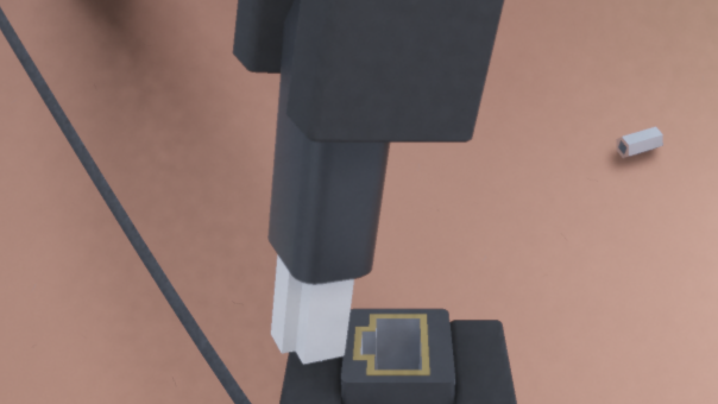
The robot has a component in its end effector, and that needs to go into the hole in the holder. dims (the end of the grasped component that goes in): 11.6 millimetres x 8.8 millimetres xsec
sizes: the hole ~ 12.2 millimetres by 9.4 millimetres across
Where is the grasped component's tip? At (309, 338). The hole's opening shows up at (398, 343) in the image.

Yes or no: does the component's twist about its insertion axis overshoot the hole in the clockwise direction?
No
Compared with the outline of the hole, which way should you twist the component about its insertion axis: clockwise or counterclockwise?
Twist it clockwise.
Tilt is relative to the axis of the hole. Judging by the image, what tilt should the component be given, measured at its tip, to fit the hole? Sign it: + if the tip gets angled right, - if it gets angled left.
8.1°
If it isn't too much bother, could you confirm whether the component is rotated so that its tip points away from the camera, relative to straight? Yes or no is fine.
No
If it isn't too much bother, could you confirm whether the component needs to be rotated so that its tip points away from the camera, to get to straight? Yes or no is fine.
Yes
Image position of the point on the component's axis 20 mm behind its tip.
(322, 225)
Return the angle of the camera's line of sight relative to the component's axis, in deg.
53.5
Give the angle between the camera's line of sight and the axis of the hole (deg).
49.7
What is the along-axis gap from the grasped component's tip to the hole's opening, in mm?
1
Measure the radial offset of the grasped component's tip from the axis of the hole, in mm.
14
